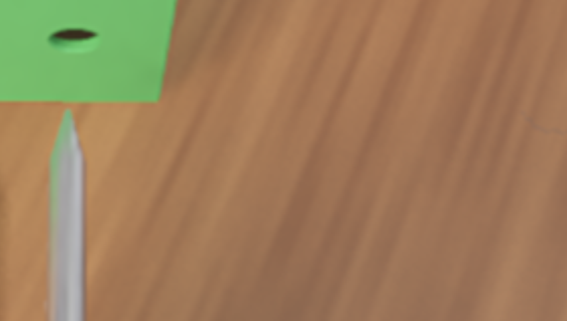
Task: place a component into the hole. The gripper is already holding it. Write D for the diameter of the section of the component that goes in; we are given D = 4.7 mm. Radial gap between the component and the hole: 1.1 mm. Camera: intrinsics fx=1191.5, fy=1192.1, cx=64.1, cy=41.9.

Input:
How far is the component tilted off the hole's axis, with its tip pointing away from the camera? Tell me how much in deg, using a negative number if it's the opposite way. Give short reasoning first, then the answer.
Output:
If it were straight, the component would be seen about 66° from end-on
It's seen about 66° from end-on
Its tail end leans 66 - 66 = 0°
=> 0
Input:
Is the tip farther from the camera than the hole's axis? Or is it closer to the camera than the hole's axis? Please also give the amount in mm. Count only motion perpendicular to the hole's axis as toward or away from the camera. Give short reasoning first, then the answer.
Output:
Tip at (67, 110), hole at (74, 40)
Gap along the axis ≈ 9.7 mm
Pushed straight in, it lands at (68, 40)
Its miss has a component of 0.2 px farther from the camera
Scale that way ≈ 3.57 px/mm
Offset = 0.2 / 3.57 = 0.1 mm
=> 0.1 mm farther
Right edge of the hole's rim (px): (101, 40)
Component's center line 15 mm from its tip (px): (66, 226)
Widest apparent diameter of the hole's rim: 54 px
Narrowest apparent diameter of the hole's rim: 25 px
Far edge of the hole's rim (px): (74, 52)
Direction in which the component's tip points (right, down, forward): [0.01, -0.89, 0.45]
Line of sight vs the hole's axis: 63°
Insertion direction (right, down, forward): [0.01, -0.89, 0.45]
